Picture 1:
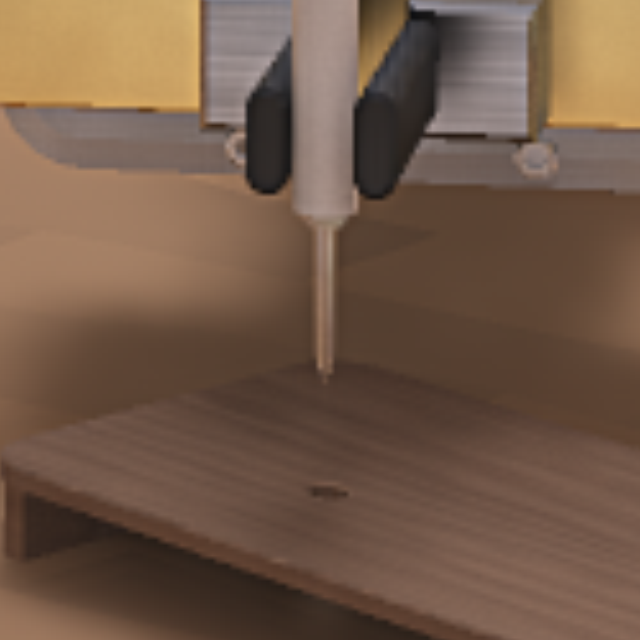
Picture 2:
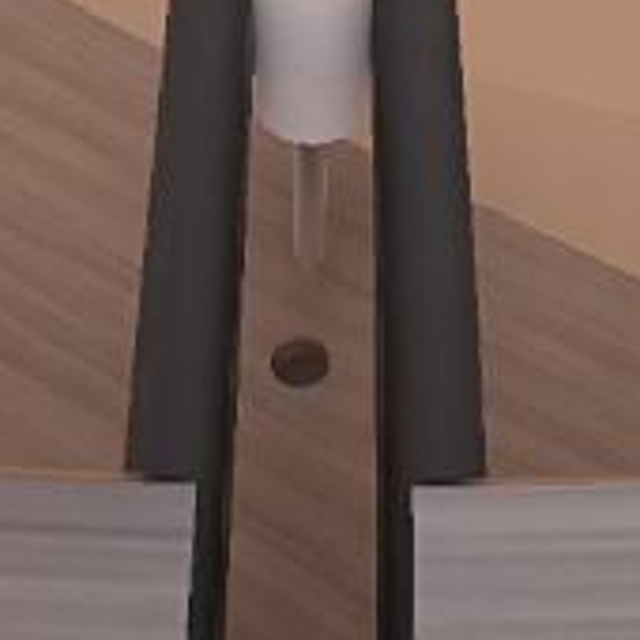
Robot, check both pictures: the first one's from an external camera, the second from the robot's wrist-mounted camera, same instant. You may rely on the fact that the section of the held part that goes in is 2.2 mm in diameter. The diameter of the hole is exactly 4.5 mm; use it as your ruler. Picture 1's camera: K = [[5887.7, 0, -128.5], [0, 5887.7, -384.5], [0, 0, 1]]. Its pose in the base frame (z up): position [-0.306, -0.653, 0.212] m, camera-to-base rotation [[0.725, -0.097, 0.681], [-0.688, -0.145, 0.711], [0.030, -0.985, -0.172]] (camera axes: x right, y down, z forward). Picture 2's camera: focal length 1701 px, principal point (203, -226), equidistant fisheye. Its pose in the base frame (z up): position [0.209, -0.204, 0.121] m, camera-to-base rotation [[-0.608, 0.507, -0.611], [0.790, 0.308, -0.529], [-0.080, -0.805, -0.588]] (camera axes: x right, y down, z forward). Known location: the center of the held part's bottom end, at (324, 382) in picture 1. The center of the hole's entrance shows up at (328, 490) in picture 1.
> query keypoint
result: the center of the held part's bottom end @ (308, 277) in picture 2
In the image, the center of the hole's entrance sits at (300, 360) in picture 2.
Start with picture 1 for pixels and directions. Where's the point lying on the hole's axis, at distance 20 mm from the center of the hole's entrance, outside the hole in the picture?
(336, 311)

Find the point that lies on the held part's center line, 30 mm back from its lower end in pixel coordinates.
(325, 109)

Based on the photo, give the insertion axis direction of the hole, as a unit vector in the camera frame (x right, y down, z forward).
[-0.03, 0.98, 0.17]

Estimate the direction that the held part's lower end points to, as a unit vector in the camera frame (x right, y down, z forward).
[0.01, 0.99, 0.13]

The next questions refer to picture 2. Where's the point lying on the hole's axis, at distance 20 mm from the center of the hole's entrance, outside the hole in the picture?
(288, 195)

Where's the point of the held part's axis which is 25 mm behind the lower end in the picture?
(312, 35)

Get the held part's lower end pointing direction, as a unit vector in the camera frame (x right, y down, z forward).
[0.04, 0.79, 0.61]

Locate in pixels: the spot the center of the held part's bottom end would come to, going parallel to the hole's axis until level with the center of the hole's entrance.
(314, 369)

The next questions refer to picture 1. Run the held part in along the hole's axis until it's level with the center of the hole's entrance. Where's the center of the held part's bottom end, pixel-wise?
(319, 487)

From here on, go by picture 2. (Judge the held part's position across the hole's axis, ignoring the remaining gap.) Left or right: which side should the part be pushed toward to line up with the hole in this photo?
left

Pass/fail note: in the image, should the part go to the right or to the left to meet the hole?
To the left

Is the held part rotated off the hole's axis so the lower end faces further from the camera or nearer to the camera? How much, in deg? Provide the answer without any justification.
Further, 2°

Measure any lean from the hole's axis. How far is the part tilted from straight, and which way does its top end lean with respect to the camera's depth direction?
2 degrees, top end toward the camera
